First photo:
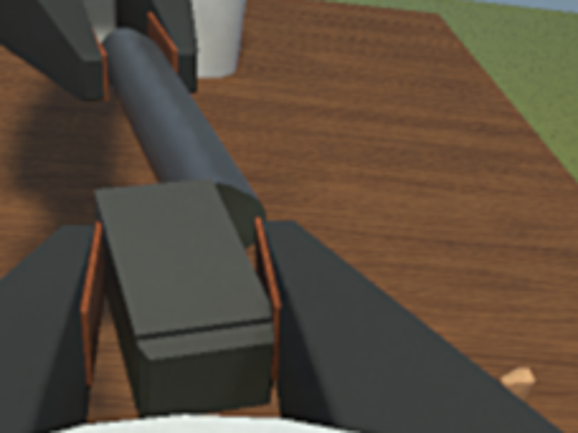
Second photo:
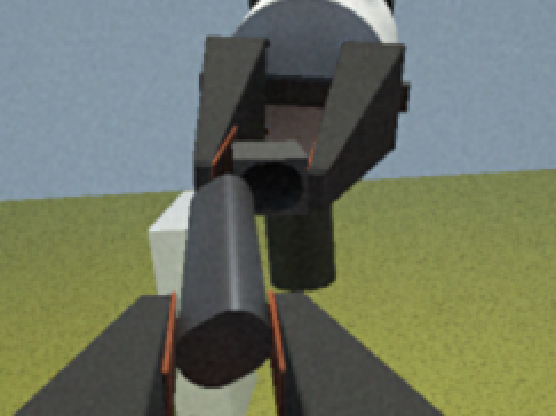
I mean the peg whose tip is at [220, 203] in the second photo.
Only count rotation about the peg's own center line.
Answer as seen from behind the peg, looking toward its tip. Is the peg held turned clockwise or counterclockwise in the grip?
Counterclockwise

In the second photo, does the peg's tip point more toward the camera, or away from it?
Away

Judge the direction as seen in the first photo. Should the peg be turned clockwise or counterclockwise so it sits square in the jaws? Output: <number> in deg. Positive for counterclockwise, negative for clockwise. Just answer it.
31
